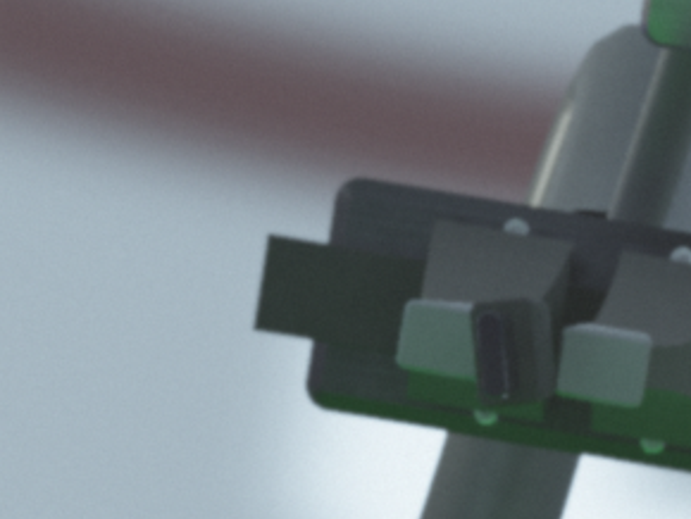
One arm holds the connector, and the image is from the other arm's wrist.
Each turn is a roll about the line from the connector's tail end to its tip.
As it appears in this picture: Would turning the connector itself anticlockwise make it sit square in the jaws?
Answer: no
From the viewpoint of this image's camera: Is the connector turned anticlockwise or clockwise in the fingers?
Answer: anticlockwise
